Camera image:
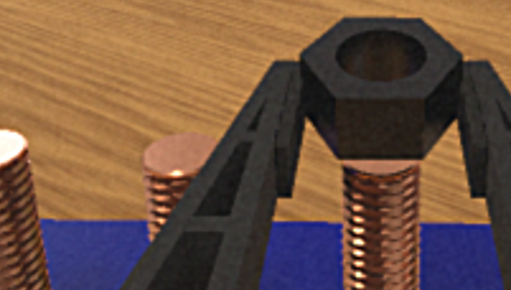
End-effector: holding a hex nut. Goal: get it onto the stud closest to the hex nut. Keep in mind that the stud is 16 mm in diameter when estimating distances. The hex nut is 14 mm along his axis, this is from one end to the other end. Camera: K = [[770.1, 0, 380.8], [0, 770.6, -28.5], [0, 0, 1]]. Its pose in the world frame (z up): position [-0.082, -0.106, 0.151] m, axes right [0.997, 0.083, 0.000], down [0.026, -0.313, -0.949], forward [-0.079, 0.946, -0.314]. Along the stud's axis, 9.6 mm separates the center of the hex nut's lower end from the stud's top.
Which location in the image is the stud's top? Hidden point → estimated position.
[381, 153]

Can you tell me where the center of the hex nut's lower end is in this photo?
[381, 114]

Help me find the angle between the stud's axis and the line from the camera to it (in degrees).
58

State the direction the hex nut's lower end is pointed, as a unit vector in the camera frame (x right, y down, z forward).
[0.00, 0.88, 0.47]

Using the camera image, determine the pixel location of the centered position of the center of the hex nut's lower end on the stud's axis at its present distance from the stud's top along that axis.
[381, 108]

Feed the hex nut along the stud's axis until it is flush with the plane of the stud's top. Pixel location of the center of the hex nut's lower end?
[381, 159]

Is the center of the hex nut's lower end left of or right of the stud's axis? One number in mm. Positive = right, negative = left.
0.0

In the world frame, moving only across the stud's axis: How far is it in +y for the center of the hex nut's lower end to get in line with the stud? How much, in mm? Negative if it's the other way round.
2.2

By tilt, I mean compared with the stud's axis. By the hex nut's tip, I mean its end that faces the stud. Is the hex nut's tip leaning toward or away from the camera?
It's leaning away from the camera.

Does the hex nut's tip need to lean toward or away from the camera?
It needs to lean toward the camera.

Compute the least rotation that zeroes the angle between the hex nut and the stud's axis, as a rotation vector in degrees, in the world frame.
[-10, -1, 0]

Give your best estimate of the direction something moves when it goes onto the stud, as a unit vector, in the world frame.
[0.00, 0.00, -1.00]

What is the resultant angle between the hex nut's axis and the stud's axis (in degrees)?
10
